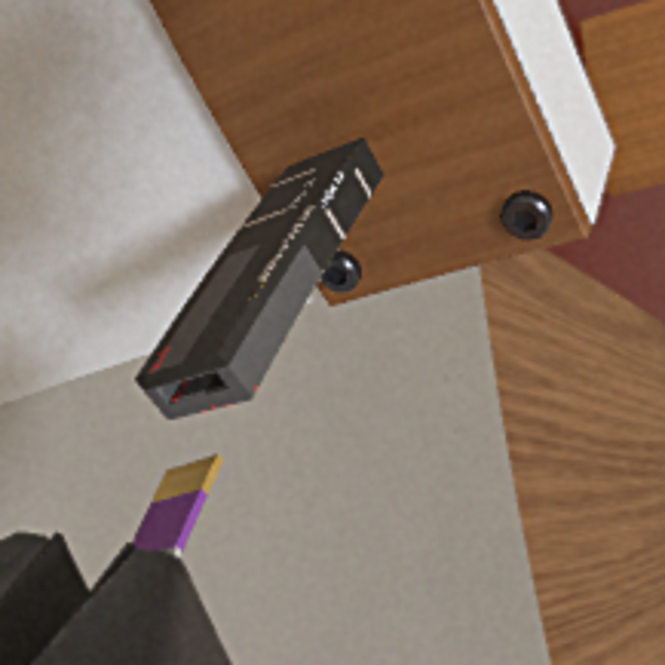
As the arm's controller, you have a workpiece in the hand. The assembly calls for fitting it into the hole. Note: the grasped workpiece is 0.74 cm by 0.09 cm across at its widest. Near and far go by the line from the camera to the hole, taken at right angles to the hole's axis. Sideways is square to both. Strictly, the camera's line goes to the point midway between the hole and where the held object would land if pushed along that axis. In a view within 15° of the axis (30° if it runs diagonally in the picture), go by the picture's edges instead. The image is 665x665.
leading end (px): [194, 465]
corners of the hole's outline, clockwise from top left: [158, 390], [215, 374], [225, 386], [168, 402]
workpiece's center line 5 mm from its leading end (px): [173, 508]
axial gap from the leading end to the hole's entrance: 5.3 mm
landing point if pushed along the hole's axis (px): [217, 422]
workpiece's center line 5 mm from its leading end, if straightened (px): [172, 508]
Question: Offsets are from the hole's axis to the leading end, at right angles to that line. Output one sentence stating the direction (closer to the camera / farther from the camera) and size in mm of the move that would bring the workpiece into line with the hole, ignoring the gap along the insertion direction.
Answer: Move it 2.2 mm closer to the camera.
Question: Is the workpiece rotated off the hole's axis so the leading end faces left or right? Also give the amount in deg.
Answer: 1° left
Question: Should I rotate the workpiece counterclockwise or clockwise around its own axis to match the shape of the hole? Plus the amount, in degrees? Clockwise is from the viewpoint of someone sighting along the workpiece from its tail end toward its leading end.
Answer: 3° clockwise
